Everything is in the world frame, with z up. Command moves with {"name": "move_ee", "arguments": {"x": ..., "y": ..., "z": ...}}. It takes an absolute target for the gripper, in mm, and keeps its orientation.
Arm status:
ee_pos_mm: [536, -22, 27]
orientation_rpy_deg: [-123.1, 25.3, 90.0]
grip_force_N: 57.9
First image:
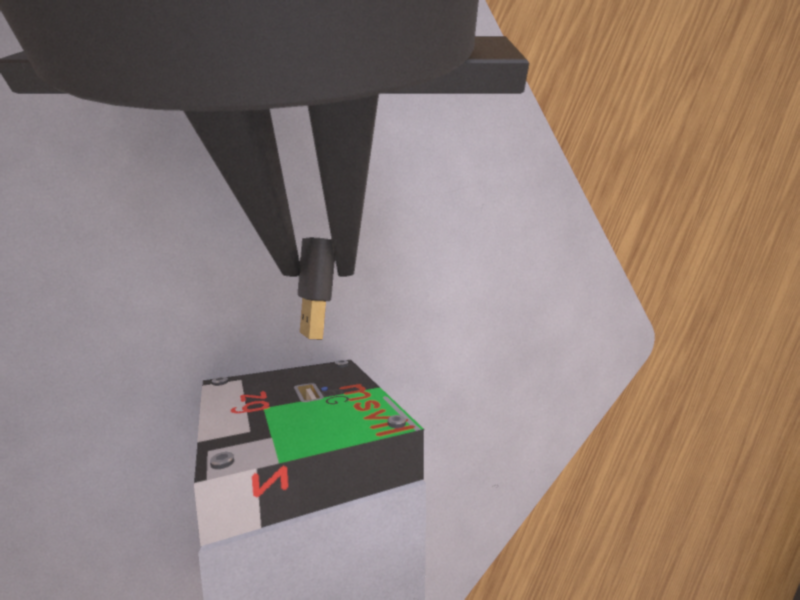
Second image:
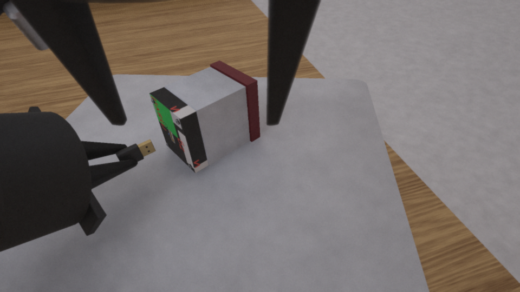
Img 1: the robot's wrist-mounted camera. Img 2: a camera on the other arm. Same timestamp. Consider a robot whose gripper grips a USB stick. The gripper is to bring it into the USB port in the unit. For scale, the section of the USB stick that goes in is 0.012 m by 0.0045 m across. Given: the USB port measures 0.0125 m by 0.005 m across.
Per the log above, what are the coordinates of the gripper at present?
[536, -22, 27]
